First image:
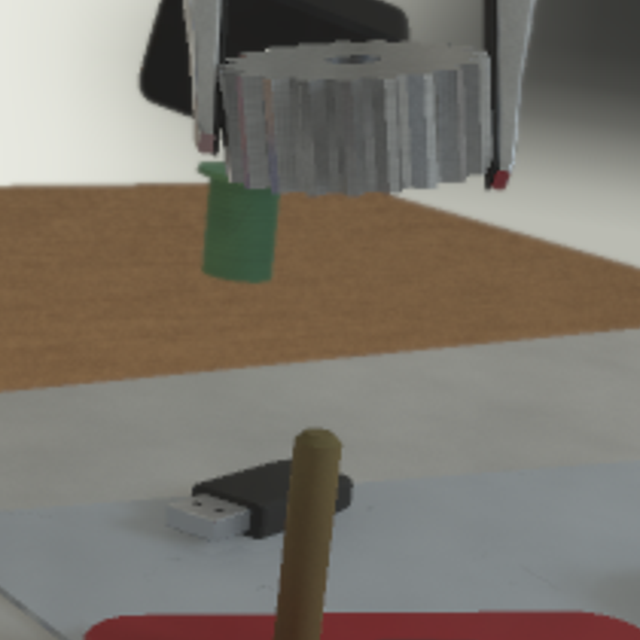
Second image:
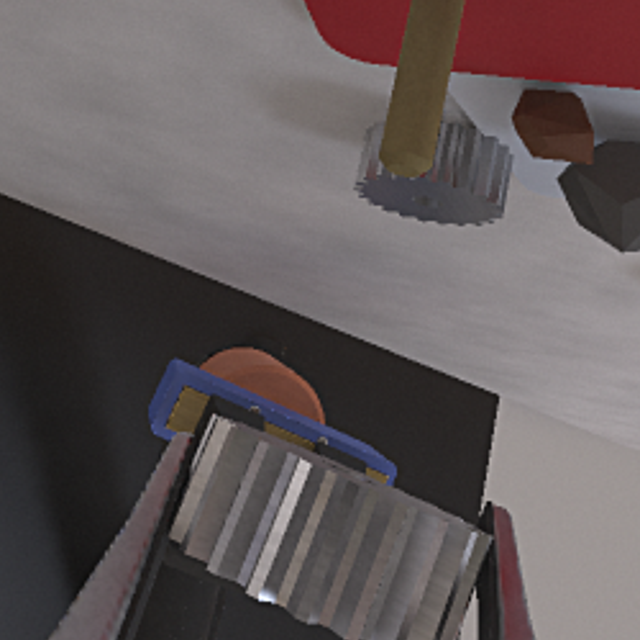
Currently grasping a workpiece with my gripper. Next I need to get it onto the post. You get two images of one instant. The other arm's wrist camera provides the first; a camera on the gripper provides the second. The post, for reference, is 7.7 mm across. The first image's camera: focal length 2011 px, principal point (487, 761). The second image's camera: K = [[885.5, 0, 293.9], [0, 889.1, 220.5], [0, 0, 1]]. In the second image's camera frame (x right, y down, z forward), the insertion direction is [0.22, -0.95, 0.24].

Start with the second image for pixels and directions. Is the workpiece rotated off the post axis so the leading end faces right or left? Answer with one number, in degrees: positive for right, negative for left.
10

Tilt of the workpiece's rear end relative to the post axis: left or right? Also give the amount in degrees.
Left, 10°

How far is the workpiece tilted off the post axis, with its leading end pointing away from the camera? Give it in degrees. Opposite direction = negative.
-1

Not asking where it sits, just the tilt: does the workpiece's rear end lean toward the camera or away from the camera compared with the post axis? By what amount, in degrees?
Away, 1°

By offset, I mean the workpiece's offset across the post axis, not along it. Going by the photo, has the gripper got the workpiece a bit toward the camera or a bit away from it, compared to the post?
A bit away from the camera, 4 mm.

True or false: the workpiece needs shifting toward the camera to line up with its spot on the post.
True

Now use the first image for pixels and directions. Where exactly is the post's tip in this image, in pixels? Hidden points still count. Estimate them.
(319, 432)

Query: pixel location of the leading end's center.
(359, 168)

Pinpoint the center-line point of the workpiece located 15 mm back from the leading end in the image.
(353, 62)

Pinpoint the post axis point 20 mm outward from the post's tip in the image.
(333, 306)

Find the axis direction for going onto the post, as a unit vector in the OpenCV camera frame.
[-0.14, 0.90, 0.40]

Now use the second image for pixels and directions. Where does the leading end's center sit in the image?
(349, 473)

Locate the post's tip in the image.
(403, 171)

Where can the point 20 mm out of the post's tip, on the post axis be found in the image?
(374, 309)

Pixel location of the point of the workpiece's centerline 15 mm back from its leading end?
(306, 584)

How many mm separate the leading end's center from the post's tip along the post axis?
41 mm

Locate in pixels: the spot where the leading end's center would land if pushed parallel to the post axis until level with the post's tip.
(409, 180)

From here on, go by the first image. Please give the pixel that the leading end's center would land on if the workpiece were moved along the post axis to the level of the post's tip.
(329, 439)

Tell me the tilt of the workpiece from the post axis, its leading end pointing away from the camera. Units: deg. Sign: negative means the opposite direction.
3

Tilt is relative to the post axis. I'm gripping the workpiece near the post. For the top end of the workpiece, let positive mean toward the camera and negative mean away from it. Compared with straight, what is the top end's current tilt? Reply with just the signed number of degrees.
3
